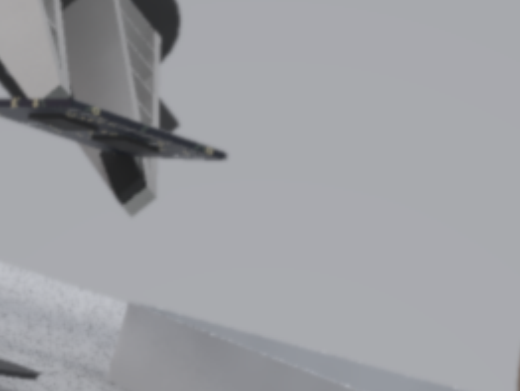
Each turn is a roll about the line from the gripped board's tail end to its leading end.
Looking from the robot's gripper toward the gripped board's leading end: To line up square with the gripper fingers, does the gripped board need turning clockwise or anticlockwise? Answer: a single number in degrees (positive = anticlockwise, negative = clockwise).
29.1
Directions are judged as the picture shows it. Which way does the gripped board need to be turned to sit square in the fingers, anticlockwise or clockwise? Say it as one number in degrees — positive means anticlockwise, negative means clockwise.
-29.1
